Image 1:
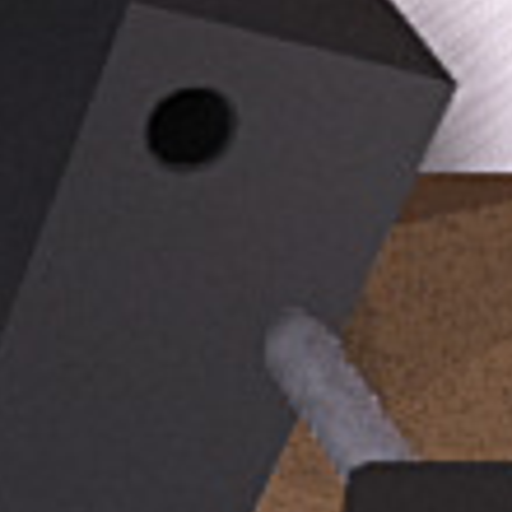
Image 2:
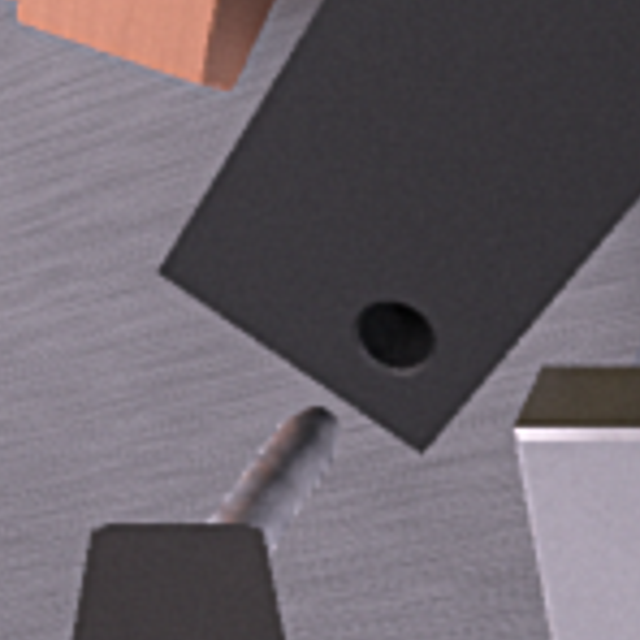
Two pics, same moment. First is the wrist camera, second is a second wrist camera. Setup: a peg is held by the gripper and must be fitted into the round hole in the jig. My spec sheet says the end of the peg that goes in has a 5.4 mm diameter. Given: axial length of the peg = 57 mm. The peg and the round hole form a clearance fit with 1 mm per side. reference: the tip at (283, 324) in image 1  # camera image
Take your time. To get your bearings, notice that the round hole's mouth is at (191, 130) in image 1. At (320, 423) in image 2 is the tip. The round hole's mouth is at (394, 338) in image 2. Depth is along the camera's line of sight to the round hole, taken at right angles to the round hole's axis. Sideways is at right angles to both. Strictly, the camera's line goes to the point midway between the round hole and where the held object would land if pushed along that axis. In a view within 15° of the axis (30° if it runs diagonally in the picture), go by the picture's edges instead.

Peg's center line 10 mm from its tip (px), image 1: (334, 402)
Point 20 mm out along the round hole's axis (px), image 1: (271, 263)
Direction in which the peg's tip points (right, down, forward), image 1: [-0.43, -0.65, 0.63]
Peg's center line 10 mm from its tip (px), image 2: (274, 488)
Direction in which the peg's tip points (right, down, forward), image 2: [0.43, -0.59, 0.69]
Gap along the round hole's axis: 21.3 mm
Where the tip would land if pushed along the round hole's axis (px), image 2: (396, 293)
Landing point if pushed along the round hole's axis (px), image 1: (197, 180)
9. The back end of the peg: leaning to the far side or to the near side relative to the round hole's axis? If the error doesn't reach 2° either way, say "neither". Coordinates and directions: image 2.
neither
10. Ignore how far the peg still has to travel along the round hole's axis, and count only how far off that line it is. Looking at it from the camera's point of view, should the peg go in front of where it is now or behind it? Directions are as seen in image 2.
behind
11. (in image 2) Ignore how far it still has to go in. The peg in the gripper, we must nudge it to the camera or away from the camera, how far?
Away from the camera, 4.6 mm.
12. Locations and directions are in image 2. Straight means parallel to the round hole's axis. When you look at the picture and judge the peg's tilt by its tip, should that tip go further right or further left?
The tip should go further left.
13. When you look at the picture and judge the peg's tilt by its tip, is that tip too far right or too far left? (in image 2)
The tip is too far right.
